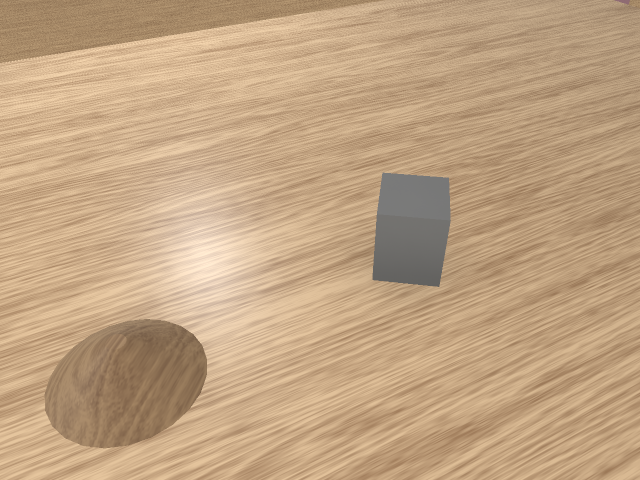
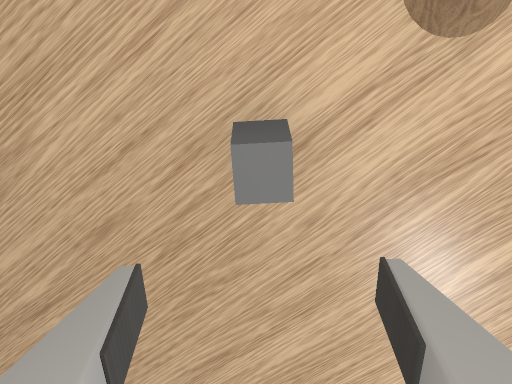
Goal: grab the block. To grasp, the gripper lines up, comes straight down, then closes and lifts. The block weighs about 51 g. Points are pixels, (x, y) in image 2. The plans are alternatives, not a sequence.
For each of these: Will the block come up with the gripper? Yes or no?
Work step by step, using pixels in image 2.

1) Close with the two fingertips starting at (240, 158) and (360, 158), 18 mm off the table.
Way in: a finger hits the block at (237, 187).
Answer: No

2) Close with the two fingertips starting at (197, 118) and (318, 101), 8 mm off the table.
Way in: clear.
The fingers overlap it by 34 mm from their tips.
They only catch its edge, so the first finger pushes it aside.
Answer: No
